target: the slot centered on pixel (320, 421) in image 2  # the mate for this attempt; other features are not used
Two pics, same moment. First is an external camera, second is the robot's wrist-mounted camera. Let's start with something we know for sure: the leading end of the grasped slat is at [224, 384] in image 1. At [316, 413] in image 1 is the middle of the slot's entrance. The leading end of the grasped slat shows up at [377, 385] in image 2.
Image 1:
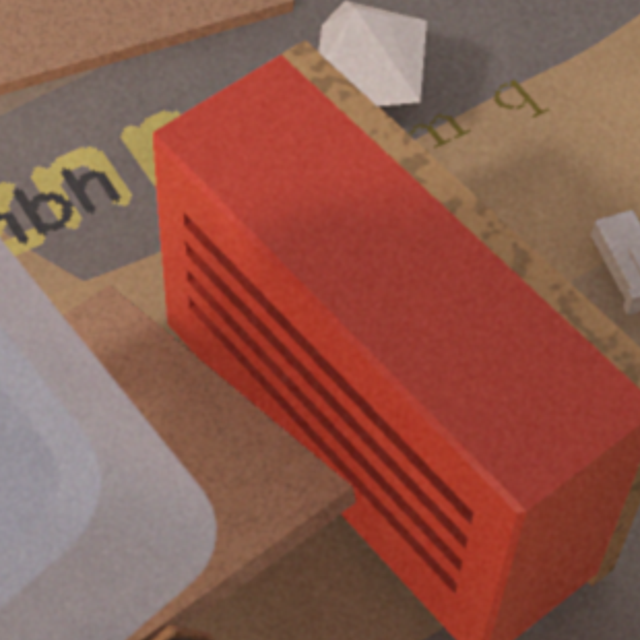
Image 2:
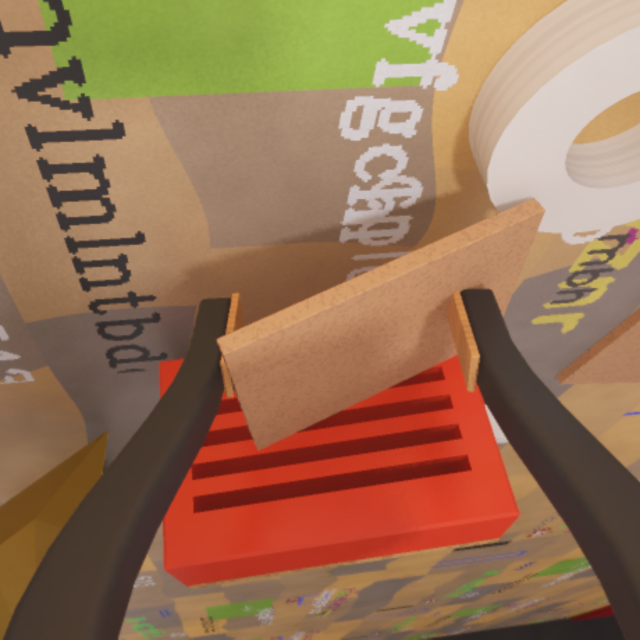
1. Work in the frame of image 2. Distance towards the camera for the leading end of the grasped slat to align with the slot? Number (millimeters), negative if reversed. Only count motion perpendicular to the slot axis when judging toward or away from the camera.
7.1
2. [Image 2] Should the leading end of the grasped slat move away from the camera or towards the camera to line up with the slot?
towards
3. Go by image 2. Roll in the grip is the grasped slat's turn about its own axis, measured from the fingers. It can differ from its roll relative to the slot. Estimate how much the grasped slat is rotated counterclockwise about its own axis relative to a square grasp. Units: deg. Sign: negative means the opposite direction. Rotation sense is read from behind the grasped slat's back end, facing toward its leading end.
25
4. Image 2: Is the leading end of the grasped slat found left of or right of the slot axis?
right
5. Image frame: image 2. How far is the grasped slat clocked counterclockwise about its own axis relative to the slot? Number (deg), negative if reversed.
18
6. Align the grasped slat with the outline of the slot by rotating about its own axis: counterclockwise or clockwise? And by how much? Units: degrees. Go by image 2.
clockwise, 18°
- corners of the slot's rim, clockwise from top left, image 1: [186, 268], [462, 561], [460, 572], [187, 282]
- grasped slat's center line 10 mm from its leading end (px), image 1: [175, 418]
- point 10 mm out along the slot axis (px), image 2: [319, 406]
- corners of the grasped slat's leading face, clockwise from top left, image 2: [252, 438], [487, 325], [495, 336], [258, 451]
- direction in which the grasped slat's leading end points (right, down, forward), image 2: [0.09, 0.56, 0.83]
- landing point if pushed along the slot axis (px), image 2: [376, 396]
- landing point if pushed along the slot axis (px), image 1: [256, 363]
